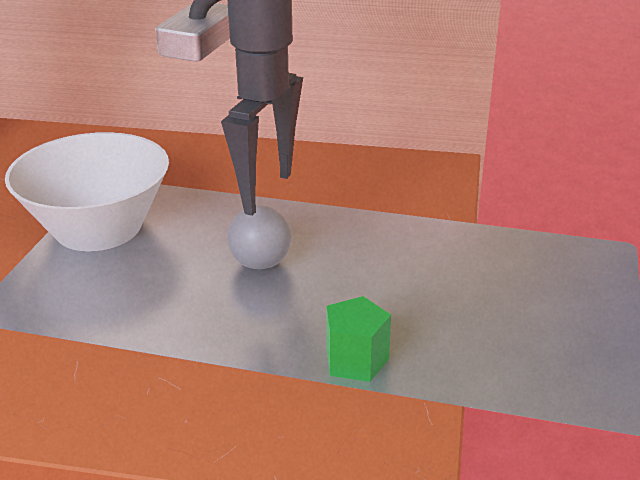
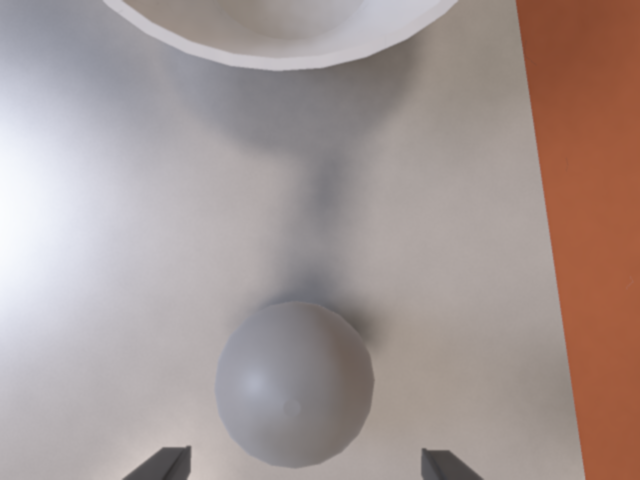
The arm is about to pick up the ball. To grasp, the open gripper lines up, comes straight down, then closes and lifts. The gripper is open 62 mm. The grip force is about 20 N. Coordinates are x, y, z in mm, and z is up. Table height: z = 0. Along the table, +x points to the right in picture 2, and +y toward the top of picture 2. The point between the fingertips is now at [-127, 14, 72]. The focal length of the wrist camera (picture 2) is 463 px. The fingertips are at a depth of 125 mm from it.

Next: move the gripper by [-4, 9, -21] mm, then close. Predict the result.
It slips out of the fingers as they lift.

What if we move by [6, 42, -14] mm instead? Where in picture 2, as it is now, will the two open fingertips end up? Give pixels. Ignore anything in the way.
[225, 295] and [429, 298]

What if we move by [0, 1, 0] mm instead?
[191, 454] and [420, 457]
